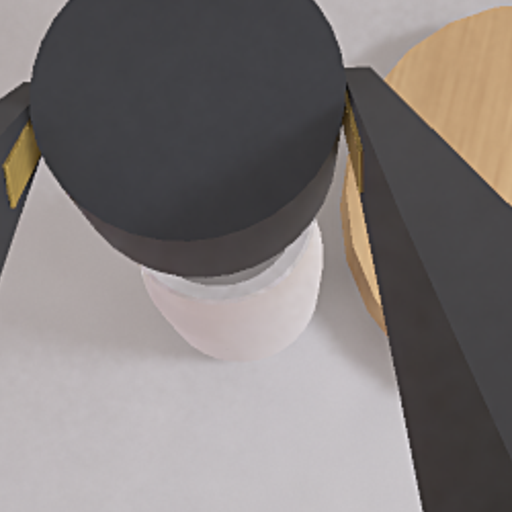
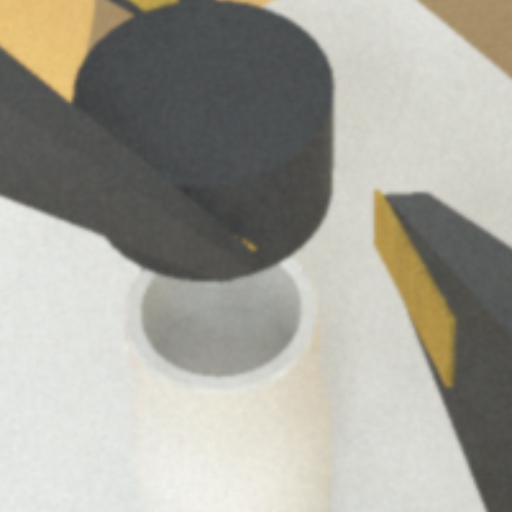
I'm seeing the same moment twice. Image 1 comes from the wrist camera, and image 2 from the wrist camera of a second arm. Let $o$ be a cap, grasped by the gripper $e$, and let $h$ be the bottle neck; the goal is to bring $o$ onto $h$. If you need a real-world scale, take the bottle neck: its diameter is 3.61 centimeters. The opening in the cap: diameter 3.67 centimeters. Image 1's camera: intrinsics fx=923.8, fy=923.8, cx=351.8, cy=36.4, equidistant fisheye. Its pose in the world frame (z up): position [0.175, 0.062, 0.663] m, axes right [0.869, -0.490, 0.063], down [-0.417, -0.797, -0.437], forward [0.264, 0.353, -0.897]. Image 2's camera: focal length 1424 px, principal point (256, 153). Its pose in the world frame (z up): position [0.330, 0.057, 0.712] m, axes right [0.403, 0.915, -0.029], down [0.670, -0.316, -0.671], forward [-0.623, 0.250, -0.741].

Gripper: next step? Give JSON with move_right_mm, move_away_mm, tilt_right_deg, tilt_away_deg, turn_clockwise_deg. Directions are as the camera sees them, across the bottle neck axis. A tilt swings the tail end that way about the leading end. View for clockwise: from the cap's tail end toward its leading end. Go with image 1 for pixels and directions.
{"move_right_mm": -0.1, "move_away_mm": 0.0, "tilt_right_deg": 0, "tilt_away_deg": 0, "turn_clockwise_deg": 0}
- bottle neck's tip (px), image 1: (217, 206)
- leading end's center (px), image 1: (201, 144)
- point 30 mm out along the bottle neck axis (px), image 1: (203, 154)
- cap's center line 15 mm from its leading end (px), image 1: (191, 107)
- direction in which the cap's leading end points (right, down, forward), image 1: [-0.06, 0.44, 0.90]
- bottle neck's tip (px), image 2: (221, 308)
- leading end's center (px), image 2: (211, 185)
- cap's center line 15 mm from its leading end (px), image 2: (206, 122)
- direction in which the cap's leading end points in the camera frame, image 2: [0.03, 0.67, 0.74]
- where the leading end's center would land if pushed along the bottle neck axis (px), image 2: (221, 309)
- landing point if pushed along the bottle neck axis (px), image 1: (218, 206)
